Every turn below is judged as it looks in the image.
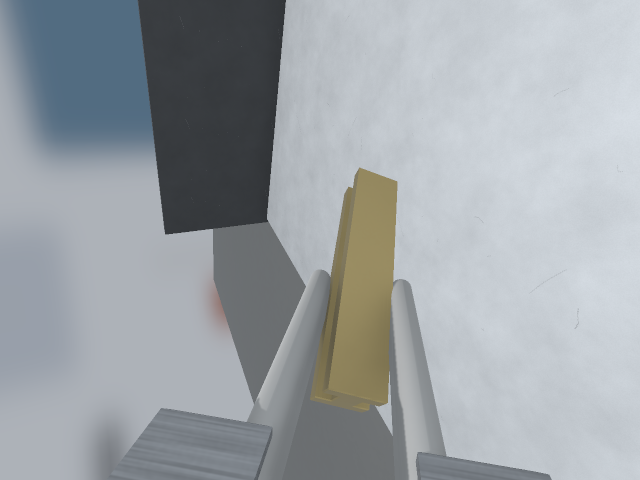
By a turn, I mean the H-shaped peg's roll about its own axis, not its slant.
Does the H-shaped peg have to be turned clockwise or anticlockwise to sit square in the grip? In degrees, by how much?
anticlockwise, 20°

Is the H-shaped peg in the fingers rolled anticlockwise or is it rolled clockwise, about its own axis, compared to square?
clockwise
